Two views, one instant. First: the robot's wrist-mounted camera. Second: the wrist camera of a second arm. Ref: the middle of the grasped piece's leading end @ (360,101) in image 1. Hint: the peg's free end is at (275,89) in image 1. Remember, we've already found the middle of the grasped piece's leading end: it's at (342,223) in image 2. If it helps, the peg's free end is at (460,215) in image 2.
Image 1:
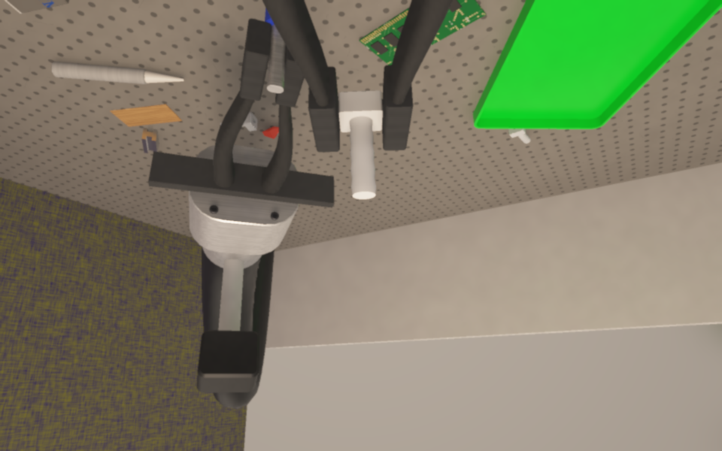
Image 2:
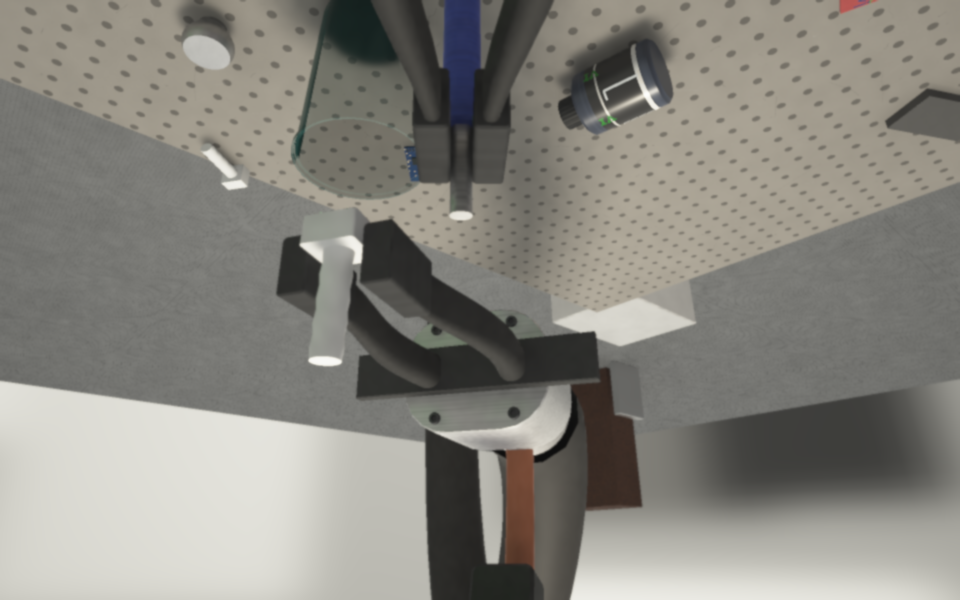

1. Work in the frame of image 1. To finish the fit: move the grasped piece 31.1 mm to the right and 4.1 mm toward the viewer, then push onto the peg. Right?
Not yet. That move goes the wrong way. Twist the grasped piece 20° clockwise, as seen from its tail end. Shift the grasped piece 31.1 mm to the left and 4.1 mm toward the viewer. Then push it straight on.
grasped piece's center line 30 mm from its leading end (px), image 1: (363,174)
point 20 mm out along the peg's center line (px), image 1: (272,137)
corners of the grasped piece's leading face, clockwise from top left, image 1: (338,91), (381,89), (380,111), (340,113)
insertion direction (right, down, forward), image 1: [-0.01, -0.94, 0.35]
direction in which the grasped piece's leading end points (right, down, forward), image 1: [-0.03, -0.95, 0.32]
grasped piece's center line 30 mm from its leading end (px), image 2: (329,330)
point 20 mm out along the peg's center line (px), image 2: (460,286)
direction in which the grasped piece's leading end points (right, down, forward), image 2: [0.03, -0.92, 0.40]
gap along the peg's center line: 0.9 mm
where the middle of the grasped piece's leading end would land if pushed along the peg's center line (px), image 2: (343,220)
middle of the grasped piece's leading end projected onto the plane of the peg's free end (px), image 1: (360,99)
